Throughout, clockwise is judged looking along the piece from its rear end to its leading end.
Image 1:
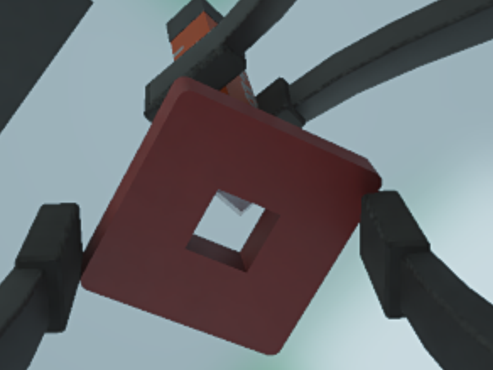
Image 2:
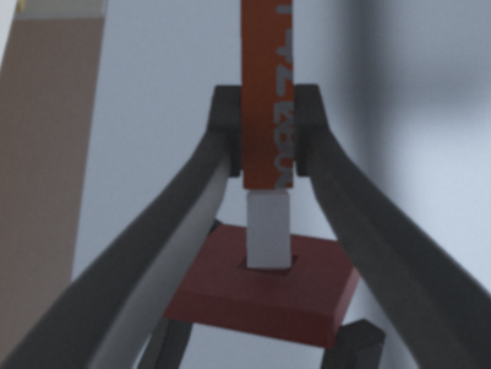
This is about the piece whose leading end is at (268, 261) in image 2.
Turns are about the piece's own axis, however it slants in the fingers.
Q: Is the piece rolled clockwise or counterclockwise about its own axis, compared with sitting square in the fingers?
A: clockwise

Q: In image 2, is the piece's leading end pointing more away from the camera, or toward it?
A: toward
